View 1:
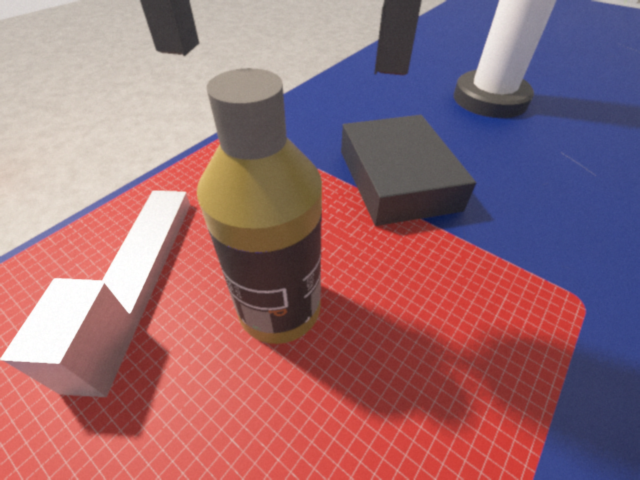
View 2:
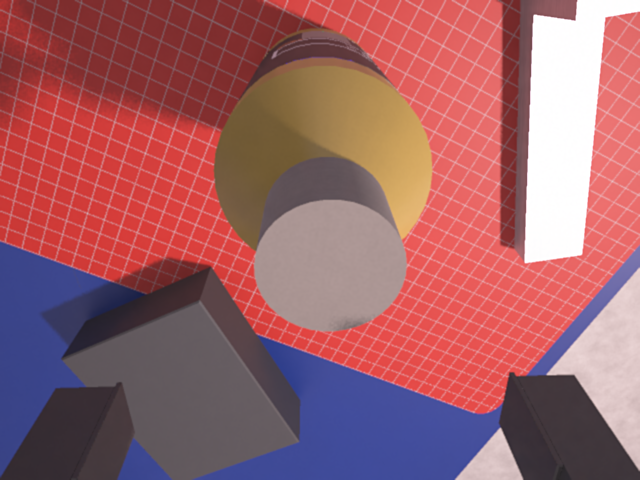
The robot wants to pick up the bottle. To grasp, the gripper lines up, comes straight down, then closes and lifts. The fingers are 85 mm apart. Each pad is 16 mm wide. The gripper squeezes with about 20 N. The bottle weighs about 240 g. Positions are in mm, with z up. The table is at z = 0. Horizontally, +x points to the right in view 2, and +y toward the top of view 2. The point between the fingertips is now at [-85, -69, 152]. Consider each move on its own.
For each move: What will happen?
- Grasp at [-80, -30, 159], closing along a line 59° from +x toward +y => The fingers miss it, and close on air.
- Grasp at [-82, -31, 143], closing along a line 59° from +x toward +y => It's held firmly, and lifts cleanly.
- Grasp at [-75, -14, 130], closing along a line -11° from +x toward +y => It slips out as the fingers close.
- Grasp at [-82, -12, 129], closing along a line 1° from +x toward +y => It slips out as the fingers close.
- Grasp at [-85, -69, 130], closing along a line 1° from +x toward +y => The fingers miss it, and close on air.
